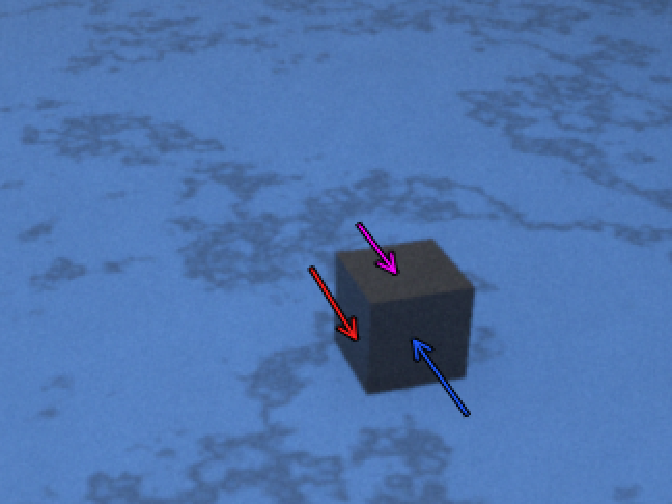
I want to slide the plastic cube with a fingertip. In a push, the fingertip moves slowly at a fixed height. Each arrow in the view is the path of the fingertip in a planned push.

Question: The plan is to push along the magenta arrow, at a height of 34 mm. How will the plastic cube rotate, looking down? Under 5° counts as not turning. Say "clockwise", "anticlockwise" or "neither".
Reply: neither
